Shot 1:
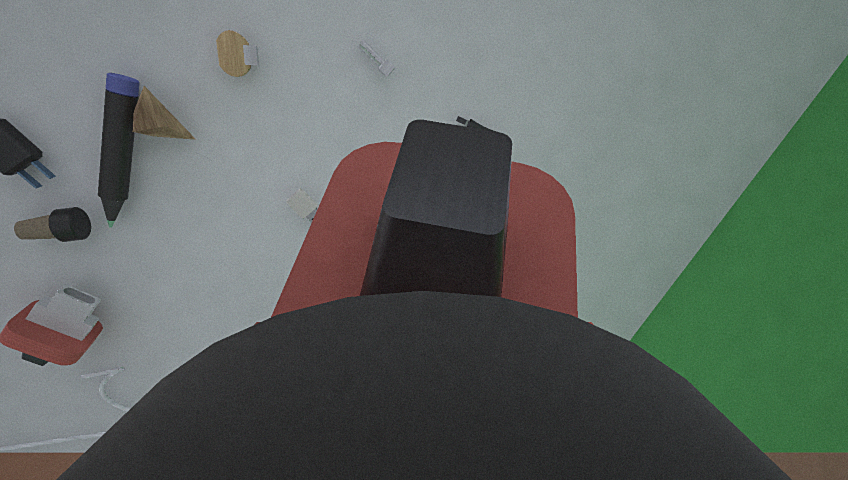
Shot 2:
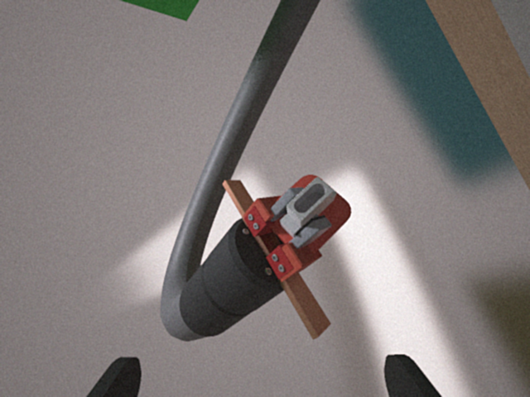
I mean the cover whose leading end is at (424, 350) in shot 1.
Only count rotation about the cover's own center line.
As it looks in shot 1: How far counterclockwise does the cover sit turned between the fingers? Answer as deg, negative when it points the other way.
-11
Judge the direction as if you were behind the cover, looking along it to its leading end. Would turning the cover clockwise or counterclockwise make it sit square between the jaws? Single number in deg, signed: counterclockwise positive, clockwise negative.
11
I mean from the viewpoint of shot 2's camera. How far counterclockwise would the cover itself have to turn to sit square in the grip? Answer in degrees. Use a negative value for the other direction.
-11
